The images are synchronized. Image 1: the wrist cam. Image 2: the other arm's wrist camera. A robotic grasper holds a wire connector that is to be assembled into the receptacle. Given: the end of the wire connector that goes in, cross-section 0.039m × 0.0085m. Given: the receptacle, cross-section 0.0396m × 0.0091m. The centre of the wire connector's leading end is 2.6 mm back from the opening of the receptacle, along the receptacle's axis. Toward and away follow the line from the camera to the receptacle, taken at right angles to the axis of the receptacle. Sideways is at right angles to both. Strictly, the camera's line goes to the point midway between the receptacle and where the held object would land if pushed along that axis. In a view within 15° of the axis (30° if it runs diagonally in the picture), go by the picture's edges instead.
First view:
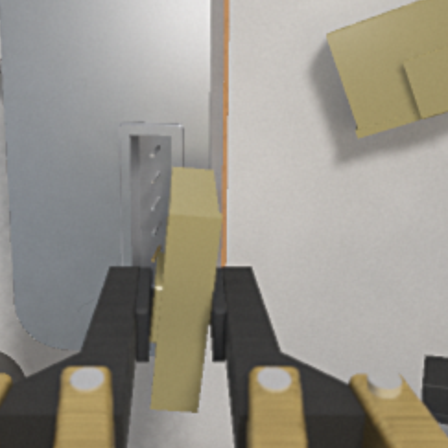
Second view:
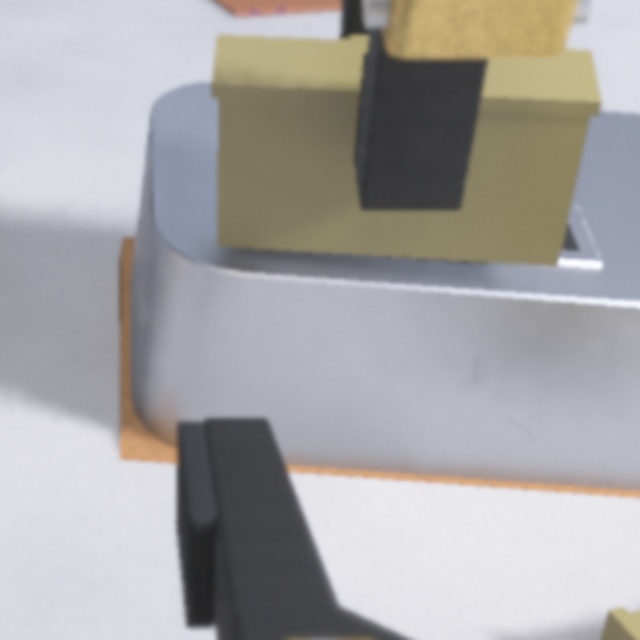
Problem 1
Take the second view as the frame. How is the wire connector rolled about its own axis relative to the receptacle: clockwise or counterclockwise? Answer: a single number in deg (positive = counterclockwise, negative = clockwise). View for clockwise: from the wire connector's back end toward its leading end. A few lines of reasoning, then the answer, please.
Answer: Across its leading end, its midline runs from [218, 222] to [553, 242]
Matched to the receptacle, that would run from [218, 234] to [551, 230]
So it's rolled about 6° clockwise
Answer: -6
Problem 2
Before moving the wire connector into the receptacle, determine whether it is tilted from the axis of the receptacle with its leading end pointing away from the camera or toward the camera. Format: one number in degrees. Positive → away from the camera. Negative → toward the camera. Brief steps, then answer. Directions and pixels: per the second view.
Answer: If it were straight, the wire connector would be seen about 56° from end-on
It's seen about 46° from end-on
Its back end leans 56 - 46 = 10° toward the camera, so its leading end points away from the camera
Answer: 10
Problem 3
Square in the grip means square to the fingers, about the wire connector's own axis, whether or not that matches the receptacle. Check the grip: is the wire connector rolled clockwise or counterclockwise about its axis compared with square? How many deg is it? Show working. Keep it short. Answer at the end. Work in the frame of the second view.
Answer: Across its leading end, its midline runs from [218, 222] to [553, 242]
Square in the fingers, that would run from [218, 233] to [551, 231]
So it's rolled about 5° clockwise
Answer: Clockwise, 5 degrees
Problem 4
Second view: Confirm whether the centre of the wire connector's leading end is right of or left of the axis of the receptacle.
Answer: Left
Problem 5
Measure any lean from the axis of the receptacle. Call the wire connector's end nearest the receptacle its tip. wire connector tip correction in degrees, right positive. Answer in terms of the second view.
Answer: -4
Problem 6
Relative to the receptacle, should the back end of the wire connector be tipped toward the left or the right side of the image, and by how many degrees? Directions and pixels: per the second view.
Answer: Toward the right side, 4 degrees
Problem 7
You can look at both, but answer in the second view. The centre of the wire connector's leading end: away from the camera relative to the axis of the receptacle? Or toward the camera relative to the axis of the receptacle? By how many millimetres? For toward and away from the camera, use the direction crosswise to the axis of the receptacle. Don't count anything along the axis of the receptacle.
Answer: Toward, 8.6 mm
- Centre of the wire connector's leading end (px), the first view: [183, 252]
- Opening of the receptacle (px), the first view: [151, 224]
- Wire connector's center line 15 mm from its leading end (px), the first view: [184, 289]
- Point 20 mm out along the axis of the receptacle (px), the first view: [131, 258]
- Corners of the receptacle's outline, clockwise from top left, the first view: [129, 134], [171, 135], [172, 309], [132, 307]
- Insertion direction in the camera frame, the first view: [0.15, -0.20, 0.97]
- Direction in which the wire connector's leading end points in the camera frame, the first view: [0.00, -0.31, 0.95]
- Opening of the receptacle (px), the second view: [412, 217]
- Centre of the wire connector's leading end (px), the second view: [383, 232]
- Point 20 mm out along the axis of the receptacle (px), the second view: [444, 77]
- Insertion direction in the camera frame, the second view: [-0.07, 0.85, 0.52]
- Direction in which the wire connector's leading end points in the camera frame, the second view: [0.05, 0.77, 0.64]
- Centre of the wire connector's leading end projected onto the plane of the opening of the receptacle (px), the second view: [379, 250]
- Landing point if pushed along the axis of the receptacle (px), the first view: [185, 248]
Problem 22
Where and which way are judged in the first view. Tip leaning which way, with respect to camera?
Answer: Toward the camera.
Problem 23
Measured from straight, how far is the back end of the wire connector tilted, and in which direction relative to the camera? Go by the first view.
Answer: 3°, away from the camera
